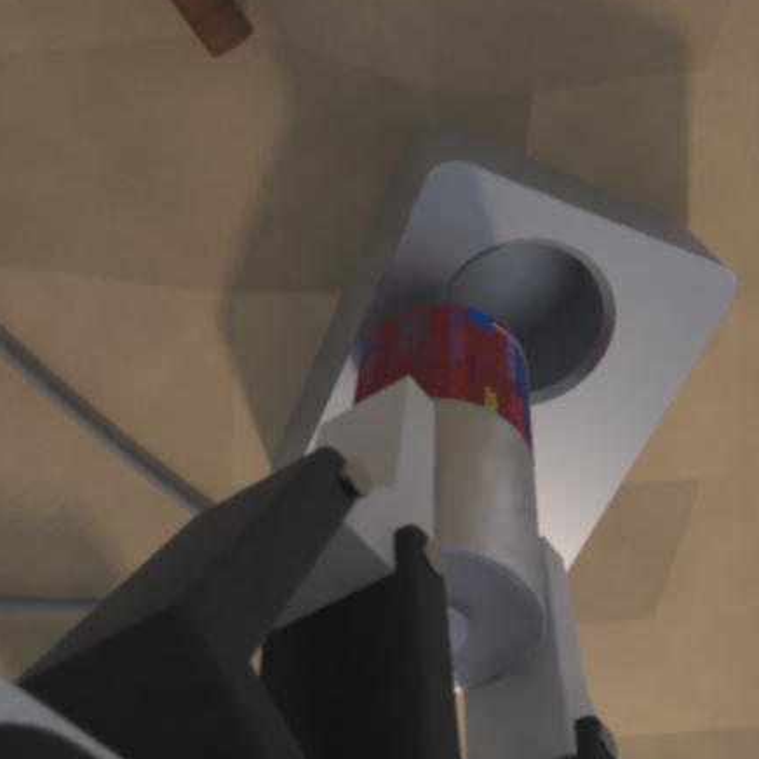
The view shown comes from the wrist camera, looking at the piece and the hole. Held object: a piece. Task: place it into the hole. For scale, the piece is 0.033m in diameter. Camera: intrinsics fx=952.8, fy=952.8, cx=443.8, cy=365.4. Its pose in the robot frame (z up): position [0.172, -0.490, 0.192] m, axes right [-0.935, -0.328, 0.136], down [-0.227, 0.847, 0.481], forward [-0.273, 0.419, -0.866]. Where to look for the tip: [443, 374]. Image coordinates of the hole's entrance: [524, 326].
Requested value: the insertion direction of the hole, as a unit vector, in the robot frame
[0.00, 0.00, -1.00]

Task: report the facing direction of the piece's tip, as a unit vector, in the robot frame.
[-0.12, -0.17, -0.98]

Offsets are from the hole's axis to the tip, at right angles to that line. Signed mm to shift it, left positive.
-18.1 mm

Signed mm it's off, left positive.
18.1 mm

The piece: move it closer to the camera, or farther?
Closer

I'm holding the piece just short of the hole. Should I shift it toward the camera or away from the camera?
I should shift it toward the camera.

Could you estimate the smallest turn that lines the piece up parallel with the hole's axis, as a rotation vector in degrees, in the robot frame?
[10, -7, 0]

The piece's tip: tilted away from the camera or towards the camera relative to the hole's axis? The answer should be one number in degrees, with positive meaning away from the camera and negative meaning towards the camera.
-3

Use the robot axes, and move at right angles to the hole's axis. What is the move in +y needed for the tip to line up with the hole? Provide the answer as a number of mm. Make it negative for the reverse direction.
-12.6

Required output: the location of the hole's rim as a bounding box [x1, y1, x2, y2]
[440, 247, 605, 399]

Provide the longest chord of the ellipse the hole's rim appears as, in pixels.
170 px

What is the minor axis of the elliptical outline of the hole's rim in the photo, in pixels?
147 px

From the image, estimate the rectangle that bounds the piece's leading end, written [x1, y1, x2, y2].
[359, 303, 527, 438]

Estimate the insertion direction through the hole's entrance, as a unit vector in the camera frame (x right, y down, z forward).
[-0.14, -0.48, 0.87]

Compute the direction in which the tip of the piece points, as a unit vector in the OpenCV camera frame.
[0.03, -0.58, 0.81]

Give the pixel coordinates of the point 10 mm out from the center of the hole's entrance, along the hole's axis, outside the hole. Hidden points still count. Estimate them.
[535, 350]

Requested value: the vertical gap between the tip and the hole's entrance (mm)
3.8 mm

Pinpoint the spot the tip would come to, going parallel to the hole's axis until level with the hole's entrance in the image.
[440, 365]
